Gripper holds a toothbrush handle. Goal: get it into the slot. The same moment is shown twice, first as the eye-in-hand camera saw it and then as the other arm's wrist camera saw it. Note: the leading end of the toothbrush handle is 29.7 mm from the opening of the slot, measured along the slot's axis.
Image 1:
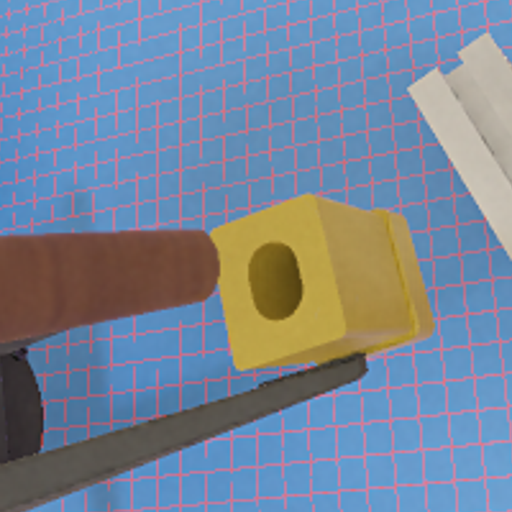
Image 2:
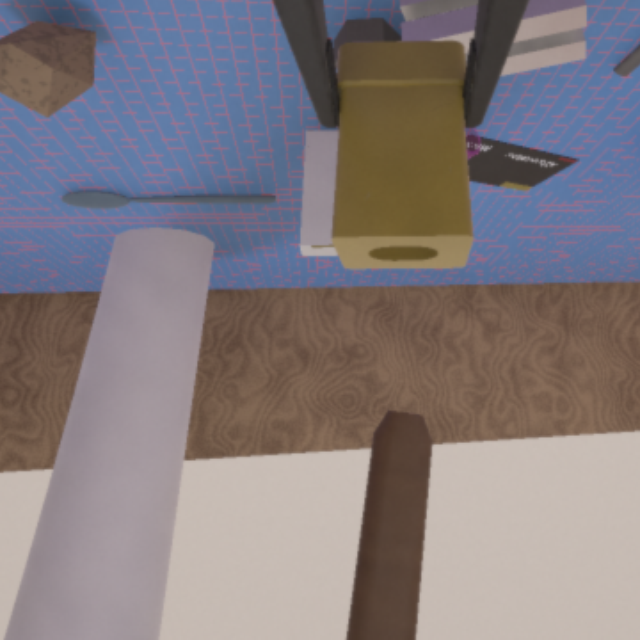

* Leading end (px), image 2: (405, 412)
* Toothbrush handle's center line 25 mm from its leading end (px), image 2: (387, 581)

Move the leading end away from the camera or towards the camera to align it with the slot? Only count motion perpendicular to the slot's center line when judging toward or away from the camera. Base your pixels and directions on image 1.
Away
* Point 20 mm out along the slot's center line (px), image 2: (404, 355)
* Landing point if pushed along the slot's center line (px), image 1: (294, 272)

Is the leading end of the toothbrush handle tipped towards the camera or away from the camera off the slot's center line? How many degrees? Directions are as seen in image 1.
Away, 5.4 deg

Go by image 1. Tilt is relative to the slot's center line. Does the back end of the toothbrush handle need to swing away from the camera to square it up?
Yes

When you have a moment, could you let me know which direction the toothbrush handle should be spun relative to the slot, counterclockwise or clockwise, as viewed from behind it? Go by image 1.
Counterclockwise

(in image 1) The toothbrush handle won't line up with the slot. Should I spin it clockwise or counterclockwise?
Spin it 11.1° counterclockwise.
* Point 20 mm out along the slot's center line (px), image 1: (218, 276)
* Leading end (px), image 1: (207, 263)

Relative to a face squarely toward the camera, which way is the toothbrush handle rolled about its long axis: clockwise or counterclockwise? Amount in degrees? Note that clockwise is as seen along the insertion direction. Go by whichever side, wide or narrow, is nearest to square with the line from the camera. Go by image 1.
Counterclockwise, 0.8 deg
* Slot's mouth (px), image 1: (275, 280)
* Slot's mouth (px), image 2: (403, 253)
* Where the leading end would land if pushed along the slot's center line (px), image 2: (404, 259)
